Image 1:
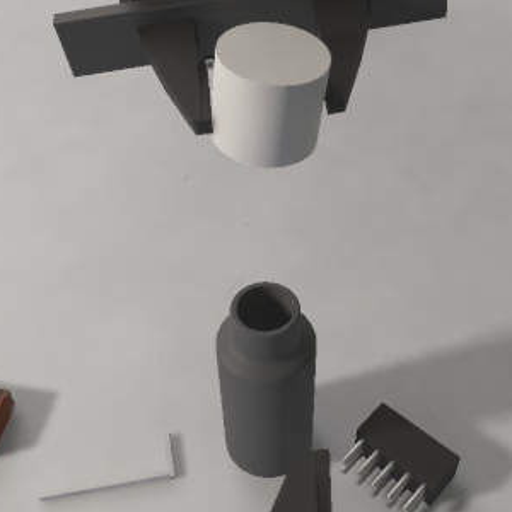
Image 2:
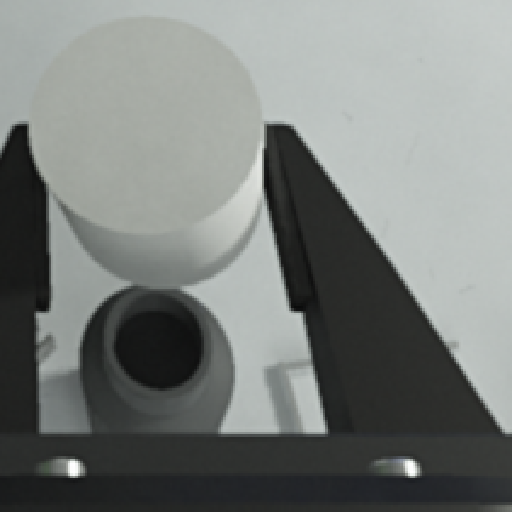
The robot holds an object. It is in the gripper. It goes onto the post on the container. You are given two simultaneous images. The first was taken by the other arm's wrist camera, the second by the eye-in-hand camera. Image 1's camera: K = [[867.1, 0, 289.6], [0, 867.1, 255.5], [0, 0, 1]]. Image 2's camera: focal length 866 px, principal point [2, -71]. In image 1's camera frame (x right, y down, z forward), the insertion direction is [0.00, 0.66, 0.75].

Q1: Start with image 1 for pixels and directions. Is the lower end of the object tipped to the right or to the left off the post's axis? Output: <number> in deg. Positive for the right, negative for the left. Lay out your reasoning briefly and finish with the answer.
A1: Lower end at [264, 134]
20 mm back along its center line: [270, 76]
If it were straight, that would be at [262, 78]
The difference has a component of 8.3 px to the right
At about 3.63 px/mm, that's 8.3 / 3.63 = 2.3 mm
Its top leans asin(2.3 / 20) = 7° that way, so its lower end points to the left
Answer: -7
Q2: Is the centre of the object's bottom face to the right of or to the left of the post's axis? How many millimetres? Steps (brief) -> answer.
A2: Lower end at [264, 134], post at [265, 308]
Gap along the axis ≈ 84.1 mm
Pushed straight on, it lands at [268, 310]
Its miss has a component of 3.4 px to the right
Scale that way ≈ 2.74 px/mm
Offset = 3.4 / 2.74 = 1.2 mm
Answer: right, 1.2 mm
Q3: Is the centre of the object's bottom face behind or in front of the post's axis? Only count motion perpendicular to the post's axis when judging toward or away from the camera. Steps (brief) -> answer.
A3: Image 1: lower end at [264, 134], post at [265, 308]
Image 2: lower end at [160, 186], post at [157, 339]
Let g be the gap along the axis, d the offset away from image 1's camera, and s the offset to the right in image 1
s ≈ 1.2 mm
In image 1 it looks 50.6 mm out along the axis: 0.61 g + 0.79 d = 50.6
In image 2 it looks 22.2 mm out along the axis: 0.25 g - 0.96 d - 0.12 s = 22.2
Solving: g = 84.6 mm, d = -1.3 mm
Answer: in front
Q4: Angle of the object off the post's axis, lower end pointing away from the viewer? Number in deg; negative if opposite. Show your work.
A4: If it were straight, the object would be seen about 49° from end-on
It's seen about 53° from end-on
Its top leans 53 - 49 = 4° away from the viewer, so its lower end points toward the viewer
Answer: -4
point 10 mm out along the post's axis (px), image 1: [264, 291]
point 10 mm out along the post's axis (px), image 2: [158, 327]
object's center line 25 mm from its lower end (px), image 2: [143, 124]
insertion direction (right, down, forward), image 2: [0.12, 0.64, 0.76]
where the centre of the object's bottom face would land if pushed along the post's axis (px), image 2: [151, 333]
